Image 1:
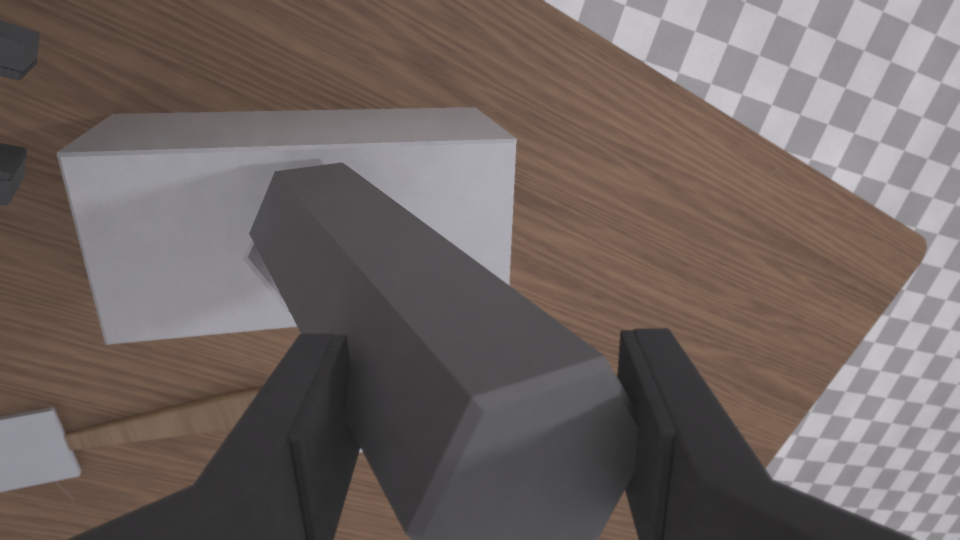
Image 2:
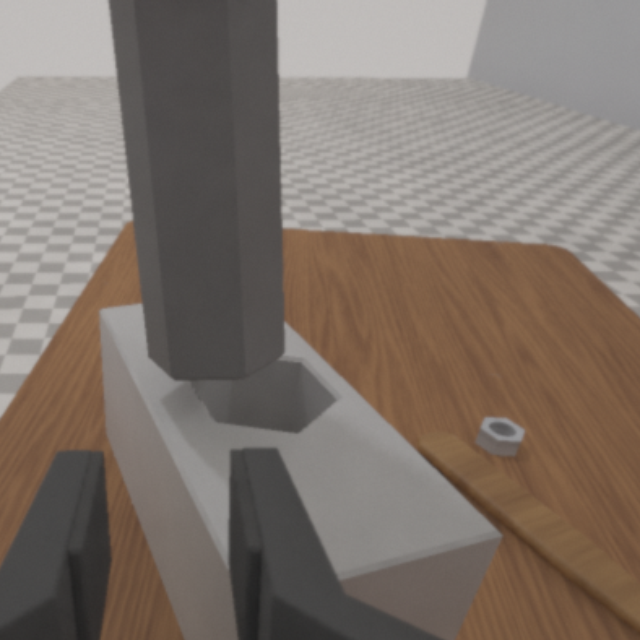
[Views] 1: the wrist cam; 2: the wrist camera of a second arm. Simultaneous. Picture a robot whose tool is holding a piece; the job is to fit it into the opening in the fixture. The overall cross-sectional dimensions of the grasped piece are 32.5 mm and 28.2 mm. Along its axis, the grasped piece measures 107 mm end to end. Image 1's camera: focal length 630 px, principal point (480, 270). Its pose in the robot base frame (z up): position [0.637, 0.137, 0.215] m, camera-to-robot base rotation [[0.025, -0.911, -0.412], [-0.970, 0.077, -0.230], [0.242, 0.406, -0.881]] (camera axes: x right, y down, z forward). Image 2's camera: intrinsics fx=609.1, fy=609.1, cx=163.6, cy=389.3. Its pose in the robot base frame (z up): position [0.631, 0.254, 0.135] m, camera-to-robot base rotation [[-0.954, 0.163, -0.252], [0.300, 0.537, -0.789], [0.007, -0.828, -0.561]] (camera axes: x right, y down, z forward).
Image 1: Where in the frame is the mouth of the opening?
(318, 253)
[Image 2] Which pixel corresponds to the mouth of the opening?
(262, 387)
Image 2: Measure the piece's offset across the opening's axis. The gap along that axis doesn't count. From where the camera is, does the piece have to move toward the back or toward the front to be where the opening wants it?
back
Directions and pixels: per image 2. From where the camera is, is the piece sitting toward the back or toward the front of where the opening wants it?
front
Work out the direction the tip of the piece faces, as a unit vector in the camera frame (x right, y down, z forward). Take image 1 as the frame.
[-0.46, -0.34, 0.82]
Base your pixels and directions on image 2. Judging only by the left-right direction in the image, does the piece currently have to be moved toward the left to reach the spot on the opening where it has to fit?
No
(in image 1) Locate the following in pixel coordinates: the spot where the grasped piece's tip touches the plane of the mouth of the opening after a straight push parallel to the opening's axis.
(315, 207)
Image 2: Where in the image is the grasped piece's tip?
(215, 359)
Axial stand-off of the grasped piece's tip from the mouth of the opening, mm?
10 mm
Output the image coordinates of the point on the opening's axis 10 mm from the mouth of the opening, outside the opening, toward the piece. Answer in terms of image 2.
(266, 353)
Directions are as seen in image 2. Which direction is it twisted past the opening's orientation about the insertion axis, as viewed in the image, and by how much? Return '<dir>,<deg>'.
counterclockwise,2
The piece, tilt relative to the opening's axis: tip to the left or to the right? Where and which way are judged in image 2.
Right
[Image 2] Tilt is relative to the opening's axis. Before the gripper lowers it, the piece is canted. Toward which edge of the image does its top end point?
Left
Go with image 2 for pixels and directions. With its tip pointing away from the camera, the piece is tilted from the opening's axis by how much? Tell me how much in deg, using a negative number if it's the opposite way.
-11
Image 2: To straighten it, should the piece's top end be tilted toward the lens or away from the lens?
Toward the lens, 11 degrees.
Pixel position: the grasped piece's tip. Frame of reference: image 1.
(315, 220)
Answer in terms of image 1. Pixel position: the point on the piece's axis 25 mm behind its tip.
(343, 252)
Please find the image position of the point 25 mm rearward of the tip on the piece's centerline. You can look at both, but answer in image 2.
(208, 254)
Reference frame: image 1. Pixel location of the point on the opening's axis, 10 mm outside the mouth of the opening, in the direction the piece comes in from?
(319, 268)
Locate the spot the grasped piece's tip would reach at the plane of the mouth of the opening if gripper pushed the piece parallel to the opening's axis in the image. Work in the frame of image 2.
(213, 395)
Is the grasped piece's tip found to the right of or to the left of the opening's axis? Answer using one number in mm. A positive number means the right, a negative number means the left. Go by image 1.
0
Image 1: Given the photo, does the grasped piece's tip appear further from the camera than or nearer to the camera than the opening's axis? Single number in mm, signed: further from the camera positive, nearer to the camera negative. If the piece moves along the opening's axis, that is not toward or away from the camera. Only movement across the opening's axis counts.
-13
